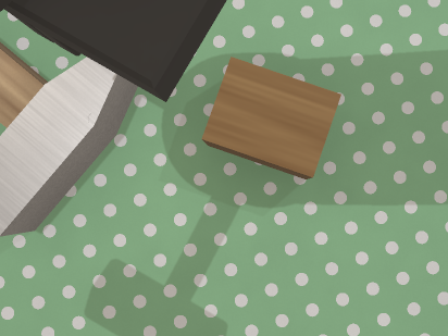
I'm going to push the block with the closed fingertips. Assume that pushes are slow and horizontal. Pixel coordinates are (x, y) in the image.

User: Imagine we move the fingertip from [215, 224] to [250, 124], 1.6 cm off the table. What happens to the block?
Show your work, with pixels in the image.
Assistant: In the image, it goes mostly up.
The center of mass is at [270, 121].
The push's line passes left of the center of mass.
Pushing up, left of the center of mass, turns it clockwise.
Answer: It slides, and turns clockwise by about 15° (seen from above).
